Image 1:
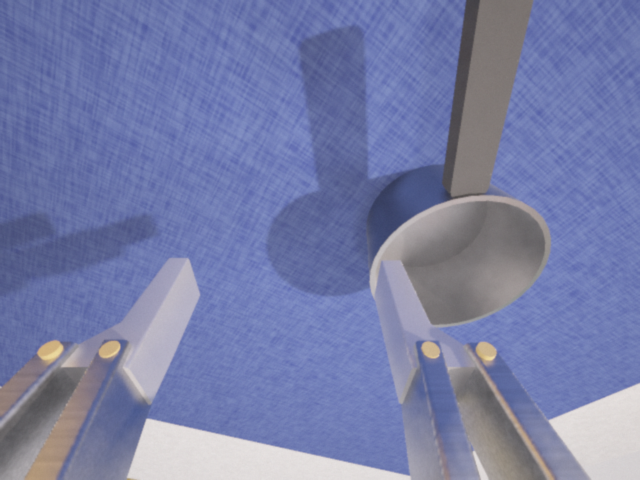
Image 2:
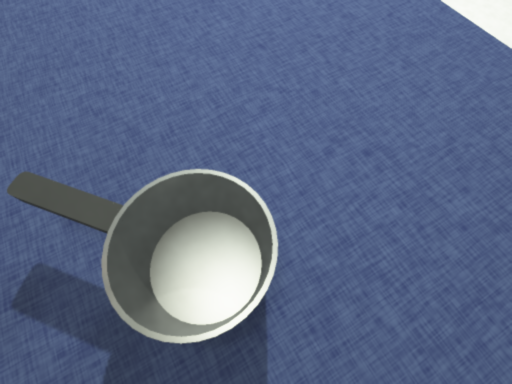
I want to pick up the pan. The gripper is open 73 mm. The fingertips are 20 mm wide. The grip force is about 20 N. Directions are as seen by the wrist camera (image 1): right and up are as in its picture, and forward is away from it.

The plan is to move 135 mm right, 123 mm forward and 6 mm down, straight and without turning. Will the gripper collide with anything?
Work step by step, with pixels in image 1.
Path of the gripper's tip: (286, 278) to (466, 265)
Height above the table: 131 mm to 37 mm
After 124 mm, a finger hits the pan at (375, 270).
Answer: Yes
